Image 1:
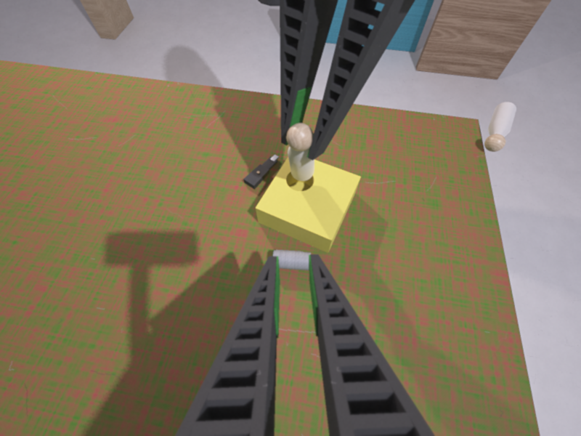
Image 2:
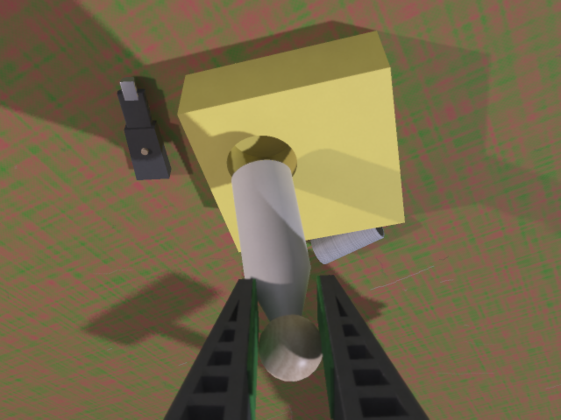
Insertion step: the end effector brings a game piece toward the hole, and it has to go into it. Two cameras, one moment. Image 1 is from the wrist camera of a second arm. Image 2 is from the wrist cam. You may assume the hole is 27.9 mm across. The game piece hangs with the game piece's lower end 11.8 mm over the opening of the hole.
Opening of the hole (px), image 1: (300, 179)
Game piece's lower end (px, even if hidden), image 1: (302, 170)
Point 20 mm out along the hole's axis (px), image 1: (300, 166)
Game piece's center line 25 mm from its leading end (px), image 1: (301, 159)
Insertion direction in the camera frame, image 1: [0.00, 0.50, 0.87]
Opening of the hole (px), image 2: (262, 164)
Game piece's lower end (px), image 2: (261, 177)
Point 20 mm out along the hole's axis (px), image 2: (262, 198)
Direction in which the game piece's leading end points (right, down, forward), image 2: [-0.16, -0.86, 0.49]
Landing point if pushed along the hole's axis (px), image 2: (261, 157)
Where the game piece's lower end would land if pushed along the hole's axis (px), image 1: (302, 177)
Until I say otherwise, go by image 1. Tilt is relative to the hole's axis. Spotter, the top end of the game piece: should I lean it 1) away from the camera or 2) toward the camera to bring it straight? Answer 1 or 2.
1
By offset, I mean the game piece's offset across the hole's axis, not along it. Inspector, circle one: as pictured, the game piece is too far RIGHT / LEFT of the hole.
Right
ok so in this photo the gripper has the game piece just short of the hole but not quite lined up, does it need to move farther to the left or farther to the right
farther to the left
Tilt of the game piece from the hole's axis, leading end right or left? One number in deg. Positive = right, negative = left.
3
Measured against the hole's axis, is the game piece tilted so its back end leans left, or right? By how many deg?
3° left
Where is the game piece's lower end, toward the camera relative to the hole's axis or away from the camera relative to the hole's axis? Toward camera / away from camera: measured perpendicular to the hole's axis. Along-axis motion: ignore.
Away
